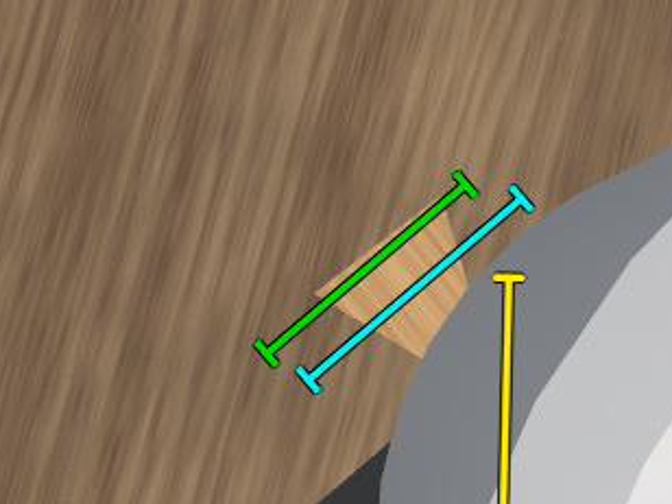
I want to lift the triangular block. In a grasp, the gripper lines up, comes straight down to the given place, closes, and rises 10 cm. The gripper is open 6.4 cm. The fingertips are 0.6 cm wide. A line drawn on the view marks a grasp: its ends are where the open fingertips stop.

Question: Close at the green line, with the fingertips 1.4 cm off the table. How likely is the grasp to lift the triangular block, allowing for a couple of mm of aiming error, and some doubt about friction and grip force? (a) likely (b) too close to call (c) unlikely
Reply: a
